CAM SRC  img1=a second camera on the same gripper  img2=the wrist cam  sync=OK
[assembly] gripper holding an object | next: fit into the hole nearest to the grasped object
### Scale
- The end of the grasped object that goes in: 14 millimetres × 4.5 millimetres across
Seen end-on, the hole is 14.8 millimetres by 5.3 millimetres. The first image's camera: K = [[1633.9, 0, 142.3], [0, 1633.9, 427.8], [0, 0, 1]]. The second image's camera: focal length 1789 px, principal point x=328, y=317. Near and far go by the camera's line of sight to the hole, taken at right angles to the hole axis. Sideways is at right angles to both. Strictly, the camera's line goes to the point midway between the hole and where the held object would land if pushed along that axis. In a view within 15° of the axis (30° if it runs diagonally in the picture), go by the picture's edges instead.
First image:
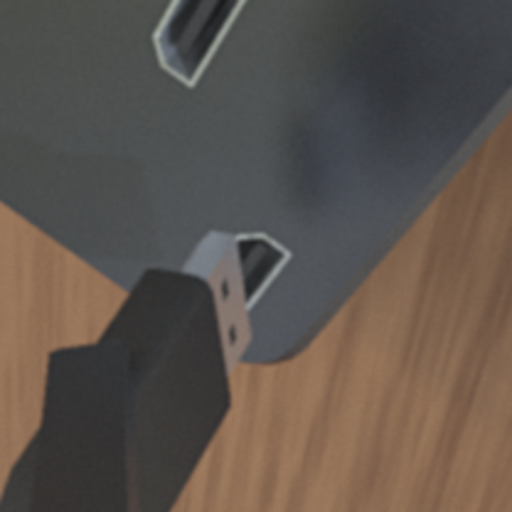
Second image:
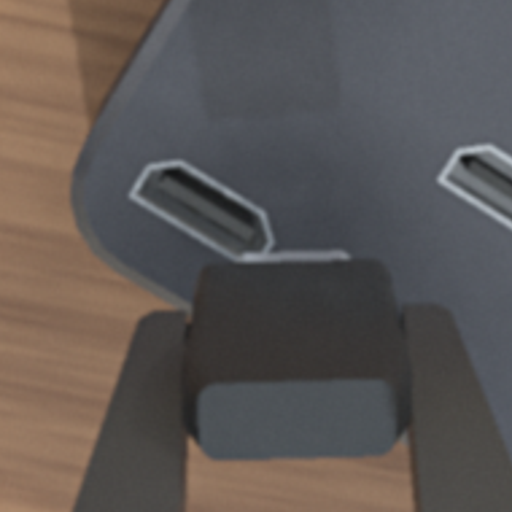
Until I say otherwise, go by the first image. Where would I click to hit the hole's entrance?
x=239, y=278

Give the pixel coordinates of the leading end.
x=224, y=283

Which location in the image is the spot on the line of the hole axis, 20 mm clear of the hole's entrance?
x=162, y=390

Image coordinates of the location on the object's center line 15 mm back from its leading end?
x=165, y=377

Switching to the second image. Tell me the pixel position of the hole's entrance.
x=207, y=210

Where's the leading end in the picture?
x=293, y=273

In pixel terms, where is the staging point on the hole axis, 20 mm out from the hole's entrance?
x=205, y=254

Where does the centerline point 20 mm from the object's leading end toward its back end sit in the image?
x=295, y=331

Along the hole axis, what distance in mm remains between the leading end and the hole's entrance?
11.2 mm

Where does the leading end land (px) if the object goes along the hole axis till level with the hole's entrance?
x=289, y=247

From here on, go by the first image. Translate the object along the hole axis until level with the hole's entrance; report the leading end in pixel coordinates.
x=266, y=221

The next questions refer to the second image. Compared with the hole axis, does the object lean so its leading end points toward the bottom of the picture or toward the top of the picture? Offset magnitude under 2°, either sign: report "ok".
ok

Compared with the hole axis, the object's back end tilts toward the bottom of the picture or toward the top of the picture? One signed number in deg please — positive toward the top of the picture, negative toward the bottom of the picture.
-1

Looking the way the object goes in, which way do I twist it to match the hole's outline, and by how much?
Clockwise, 34°

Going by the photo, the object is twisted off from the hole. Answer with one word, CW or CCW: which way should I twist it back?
CW

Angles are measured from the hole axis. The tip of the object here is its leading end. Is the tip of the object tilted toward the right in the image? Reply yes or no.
yes

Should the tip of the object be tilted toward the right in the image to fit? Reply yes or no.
no

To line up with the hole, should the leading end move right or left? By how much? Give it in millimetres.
8.7 mm left

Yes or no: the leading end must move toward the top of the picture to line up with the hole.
Yes

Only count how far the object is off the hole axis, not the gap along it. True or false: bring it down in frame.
False

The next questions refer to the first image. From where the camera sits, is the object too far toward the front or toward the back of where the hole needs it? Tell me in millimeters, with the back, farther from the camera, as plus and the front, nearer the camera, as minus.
-9.6 mm
